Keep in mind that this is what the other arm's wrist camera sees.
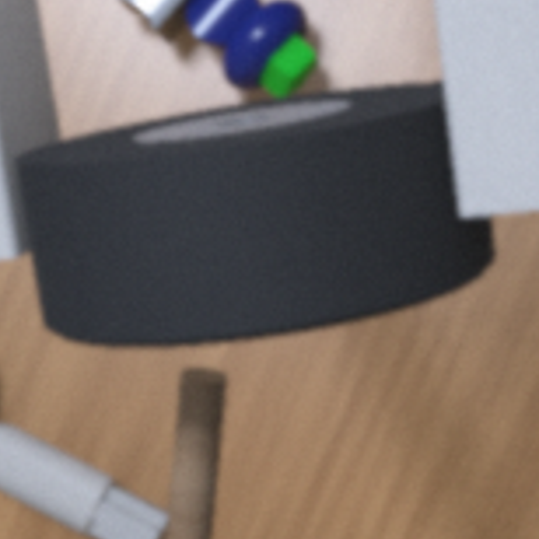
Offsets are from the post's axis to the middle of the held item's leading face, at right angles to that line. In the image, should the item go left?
Yes
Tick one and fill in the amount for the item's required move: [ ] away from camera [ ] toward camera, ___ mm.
Away from camera, 4.6 mm
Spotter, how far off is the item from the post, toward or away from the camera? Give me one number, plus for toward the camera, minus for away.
+4.6 mm
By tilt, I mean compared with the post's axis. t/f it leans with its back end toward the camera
false
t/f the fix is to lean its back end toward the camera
true
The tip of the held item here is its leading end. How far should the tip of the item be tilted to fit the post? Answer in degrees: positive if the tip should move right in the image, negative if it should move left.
-14°
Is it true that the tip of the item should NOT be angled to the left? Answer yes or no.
no
